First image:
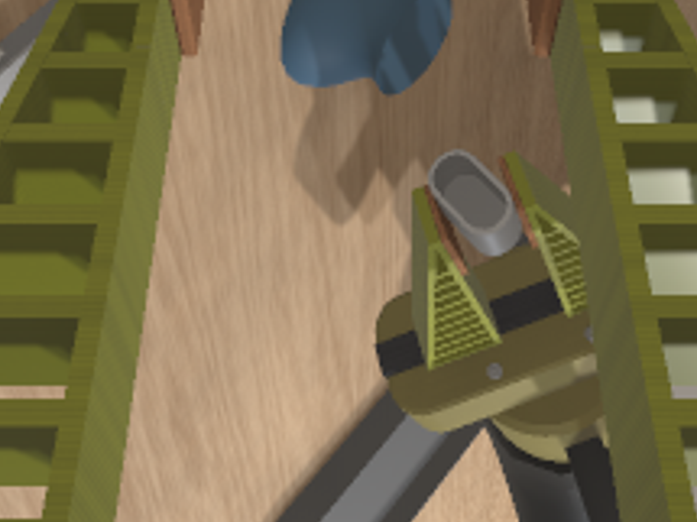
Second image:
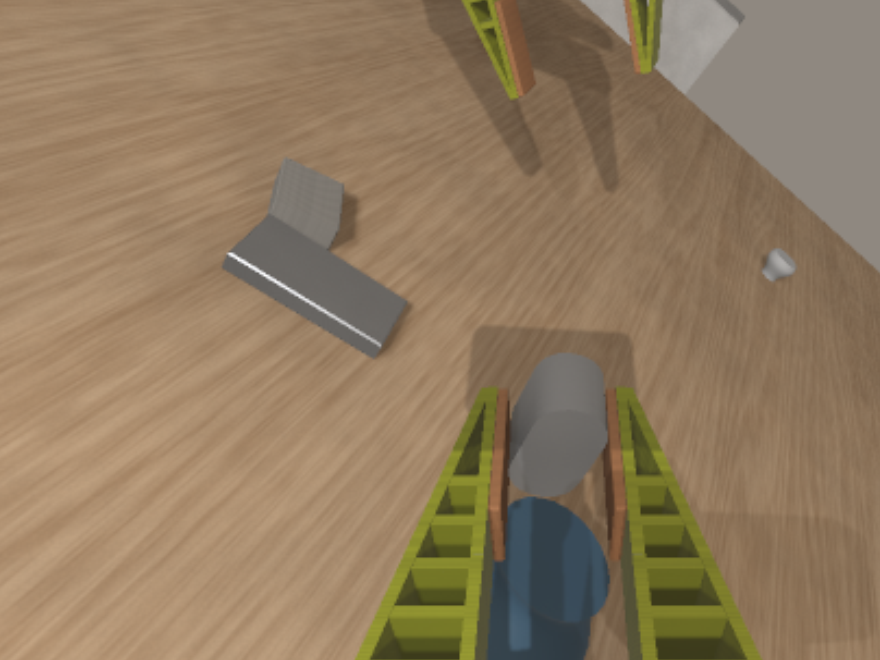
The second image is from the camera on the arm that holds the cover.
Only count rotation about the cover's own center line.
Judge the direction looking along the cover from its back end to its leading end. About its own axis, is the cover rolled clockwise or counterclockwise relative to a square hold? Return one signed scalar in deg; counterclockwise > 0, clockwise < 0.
-24
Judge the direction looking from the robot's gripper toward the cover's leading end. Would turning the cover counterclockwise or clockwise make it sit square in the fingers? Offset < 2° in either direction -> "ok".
counterclockwise
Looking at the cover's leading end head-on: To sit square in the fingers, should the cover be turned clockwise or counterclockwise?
clockwise
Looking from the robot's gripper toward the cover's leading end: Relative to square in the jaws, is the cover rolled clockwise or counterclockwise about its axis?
clockwise
